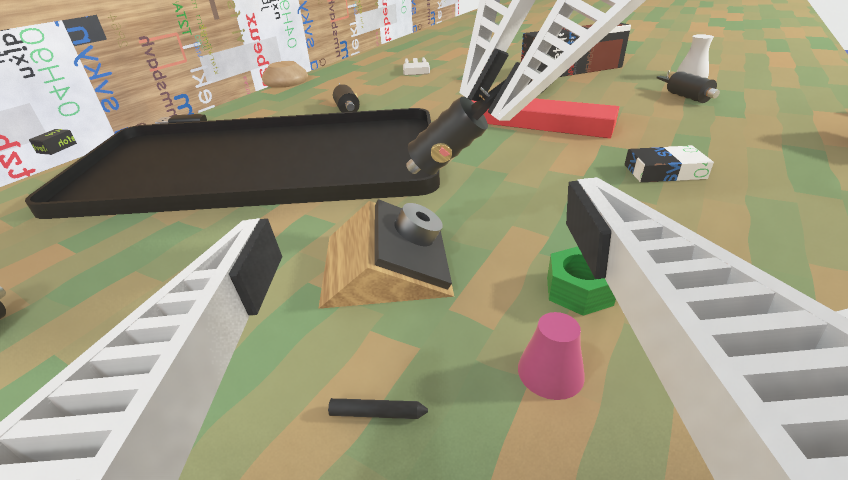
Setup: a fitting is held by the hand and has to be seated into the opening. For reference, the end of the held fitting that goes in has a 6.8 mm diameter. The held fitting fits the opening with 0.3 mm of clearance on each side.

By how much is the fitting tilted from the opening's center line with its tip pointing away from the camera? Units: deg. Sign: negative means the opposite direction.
+9

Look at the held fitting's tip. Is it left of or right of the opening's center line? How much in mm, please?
Left, 15.7 mm

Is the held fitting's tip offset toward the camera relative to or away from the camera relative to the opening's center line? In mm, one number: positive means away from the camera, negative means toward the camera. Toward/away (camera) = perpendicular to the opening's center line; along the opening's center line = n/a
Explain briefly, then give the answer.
Tip at (411, 168), opening at (423, 216)
Gap along the axis ≈ 11.5 mm
Pushed straight in, it lands at (401, 187)
Its miss has a component of 14.6 px away from the camera
Scale that way ≈ 0.88 px/mm
Offset = 14.6 / 0.88 = 16.6 mm
=> +16.6

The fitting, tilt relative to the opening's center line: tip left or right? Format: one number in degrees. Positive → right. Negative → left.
-18

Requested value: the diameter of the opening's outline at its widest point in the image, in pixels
16 px

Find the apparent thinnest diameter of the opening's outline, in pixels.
7 px

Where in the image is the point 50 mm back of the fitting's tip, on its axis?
(490, 98)

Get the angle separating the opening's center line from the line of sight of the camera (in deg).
64°

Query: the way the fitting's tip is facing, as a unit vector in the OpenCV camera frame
[-0.66, 0.49, 0.57]
